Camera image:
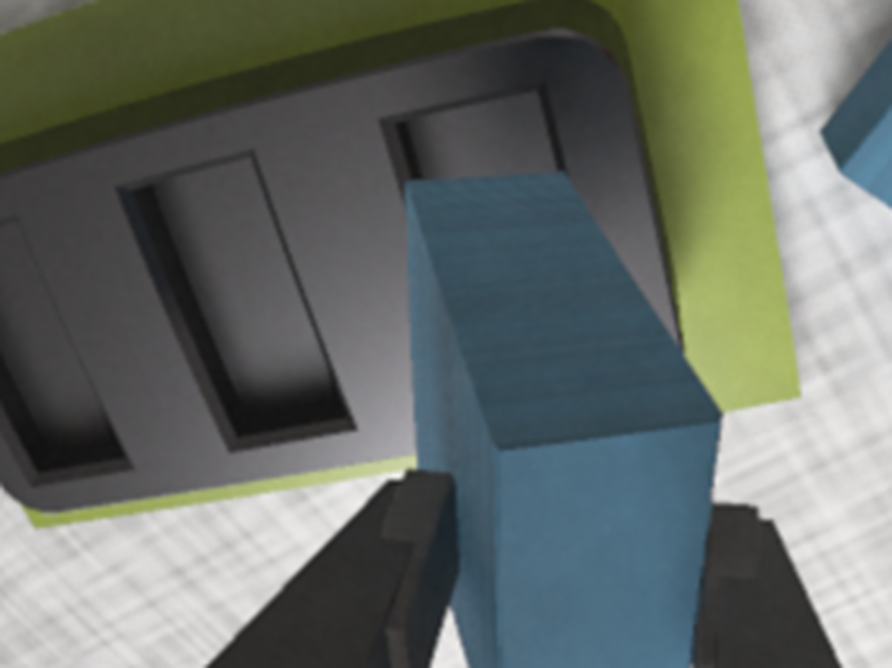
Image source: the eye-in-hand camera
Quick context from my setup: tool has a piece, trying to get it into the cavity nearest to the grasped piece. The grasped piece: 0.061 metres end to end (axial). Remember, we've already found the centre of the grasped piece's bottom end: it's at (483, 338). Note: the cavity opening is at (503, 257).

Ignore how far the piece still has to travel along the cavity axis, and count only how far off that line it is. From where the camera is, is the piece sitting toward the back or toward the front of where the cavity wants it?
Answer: front
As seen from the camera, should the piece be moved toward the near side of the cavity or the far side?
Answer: far
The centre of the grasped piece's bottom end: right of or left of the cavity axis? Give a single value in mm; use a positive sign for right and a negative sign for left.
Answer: -1
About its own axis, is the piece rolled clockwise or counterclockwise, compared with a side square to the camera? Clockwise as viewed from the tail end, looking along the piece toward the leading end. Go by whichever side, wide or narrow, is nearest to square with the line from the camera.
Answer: Clockwise
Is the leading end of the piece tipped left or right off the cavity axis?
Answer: Left
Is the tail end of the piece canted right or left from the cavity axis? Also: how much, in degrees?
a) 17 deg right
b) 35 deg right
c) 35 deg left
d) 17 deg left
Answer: a
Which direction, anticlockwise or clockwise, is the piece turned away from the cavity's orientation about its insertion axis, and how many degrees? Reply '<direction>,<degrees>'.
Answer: clockwise,16
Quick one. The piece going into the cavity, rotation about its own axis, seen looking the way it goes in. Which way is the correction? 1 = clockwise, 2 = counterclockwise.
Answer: 2
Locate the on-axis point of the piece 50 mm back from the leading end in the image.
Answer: (573, 565)
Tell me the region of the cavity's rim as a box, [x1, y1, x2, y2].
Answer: [392, 94, 607, 399]
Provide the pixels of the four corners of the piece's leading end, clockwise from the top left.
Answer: (409, 183), (558, 173), (548, 466), (420, 482)
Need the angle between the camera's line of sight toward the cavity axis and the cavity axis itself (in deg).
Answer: 27 deg
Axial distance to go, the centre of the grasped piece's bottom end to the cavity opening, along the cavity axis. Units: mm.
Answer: 30 mm
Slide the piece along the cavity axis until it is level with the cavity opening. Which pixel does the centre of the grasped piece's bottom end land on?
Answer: (501, 248)
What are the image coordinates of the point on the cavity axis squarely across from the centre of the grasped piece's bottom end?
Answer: (486, 348)
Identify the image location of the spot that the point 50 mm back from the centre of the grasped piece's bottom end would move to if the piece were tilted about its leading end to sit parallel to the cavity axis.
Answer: (442, 568)
